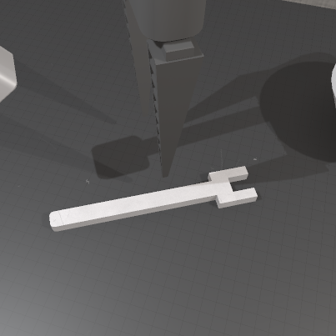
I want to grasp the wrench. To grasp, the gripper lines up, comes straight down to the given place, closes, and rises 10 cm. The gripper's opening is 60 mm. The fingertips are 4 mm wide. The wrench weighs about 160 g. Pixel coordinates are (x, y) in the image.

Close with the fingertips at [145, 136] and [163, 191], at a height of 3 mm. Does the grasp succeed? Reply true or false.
false
